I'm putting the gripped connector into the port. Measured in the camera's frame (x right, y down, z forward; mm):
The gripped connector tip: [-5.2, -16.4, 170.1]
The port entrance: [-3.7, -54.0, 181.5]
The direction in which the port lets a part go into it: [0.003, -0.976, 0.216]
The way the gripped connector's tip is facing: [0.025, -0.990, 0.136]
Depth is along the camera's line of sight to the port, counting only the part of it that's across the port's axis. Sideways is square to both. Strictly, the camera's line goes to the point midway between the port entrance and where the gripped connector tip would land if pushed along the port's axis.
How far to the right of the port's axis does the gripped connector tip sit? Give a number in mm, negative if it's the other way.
-1.4

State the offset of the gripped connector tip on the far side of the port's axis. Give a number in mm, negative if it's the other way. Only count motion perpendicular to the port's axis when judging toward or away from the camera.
-3.0

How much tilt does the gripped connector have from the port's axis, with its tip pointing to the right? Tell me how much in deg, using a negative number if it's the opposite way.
1

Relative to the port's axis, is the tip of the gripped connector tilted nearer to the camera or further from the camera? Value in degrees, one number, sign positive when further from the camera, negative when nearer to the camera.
-5
